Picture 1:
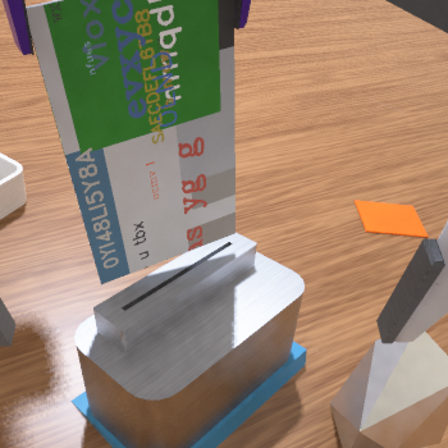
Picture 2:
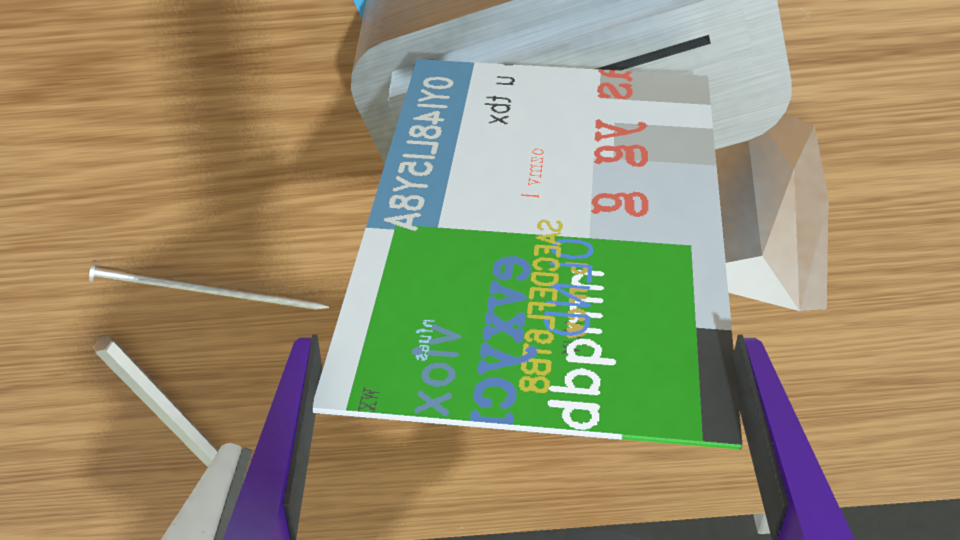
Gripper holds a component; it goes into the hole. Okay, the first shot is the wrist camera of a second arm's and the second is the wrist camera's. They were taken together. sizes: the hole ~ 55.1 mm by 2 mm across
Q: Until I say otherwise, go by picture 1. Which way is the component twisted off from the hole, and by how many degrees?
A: Clockwise, 19°
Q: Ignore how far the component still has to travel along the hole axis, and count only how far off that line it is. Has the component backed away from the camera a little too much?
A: Yes
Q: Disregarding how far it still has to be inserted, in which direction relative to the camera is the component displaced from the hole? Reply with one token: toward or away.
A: away
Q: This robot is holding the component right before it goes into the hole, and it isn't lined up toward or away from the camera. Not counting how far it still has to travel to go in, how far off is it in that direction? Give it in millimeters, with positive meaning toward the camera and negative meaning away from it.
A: -3.9 mm
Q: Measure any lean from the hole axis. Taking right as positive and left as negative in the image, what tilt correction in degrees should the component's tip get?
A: -5°
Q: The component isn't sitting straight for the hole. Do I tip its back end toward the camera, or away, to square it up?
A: Away
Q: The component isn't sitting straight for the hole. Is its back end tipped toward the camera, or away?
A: Toward
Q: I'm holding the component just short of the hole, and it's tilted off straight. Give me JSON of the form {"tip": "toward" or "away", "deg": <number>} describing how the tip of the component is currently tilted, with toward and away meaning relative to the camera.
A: {"tip": "away", "deg": 4}
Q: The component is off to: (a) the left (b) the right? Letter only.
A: a
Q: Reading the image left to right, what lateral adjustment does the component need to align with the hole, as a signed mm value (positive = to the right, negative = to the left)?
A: +3.9 mm
